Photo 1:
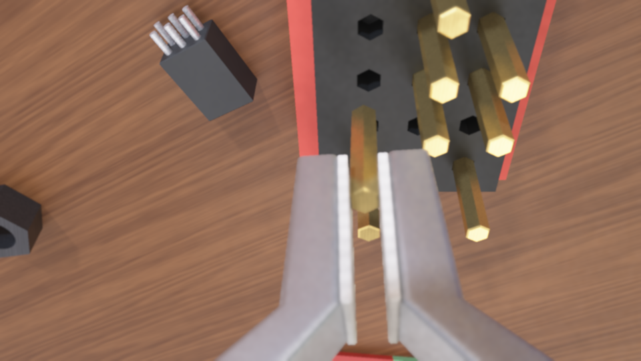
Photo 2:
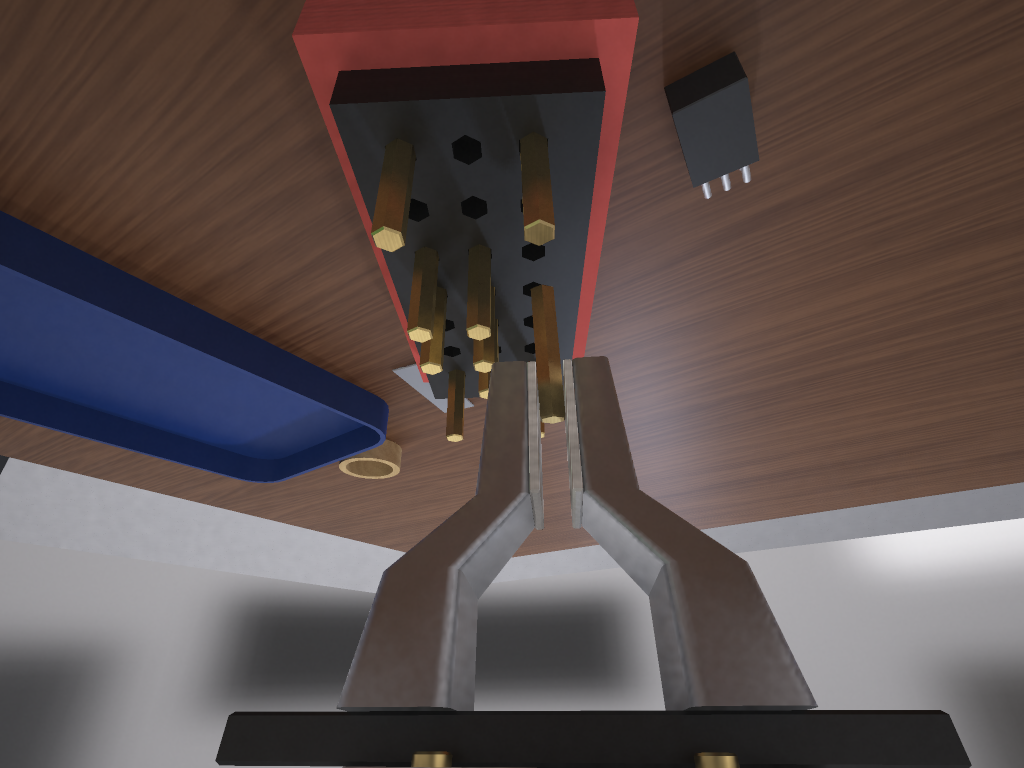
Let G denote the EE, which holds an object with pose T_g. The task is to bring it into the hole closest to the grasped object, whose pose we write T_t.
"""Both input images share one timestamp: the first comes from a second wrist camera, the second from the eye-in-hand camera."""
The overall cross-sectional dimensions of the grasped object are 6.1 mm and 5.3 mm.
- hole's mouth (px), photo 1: [368, 80]
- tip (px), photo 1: [363, 115]
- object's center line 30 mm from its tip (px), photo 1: [364, 196]
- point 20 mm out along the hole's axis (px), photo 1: [371, 134]
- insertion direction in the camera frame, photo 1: [0.03, -0.71, 0.71]
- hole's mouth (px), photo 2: [533, 251]
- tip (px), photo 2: [542, 290]
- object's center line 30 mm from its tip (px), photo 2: [552, 413]
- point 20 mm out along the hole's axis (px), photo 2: [537, 316]
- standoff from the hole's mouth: 13 mm
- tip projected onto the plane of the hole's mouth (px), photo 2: [539, 250]
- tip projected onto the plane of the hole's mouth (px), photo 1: [362, 82]
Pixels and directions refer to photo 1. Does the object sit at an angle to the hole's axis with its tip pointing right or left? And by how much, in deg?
right, 1 degree
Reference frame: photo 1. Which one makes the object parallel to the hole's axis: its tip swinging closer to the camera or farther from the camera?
closer
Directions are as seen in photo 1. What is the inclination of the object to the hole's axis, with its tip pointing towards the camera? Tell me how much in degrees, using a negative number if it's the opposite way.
-9
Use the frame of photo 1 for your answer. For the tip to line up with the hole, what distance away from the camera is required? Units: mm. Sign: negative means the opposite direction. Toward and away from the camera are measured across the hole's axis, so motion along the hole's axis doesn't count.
0
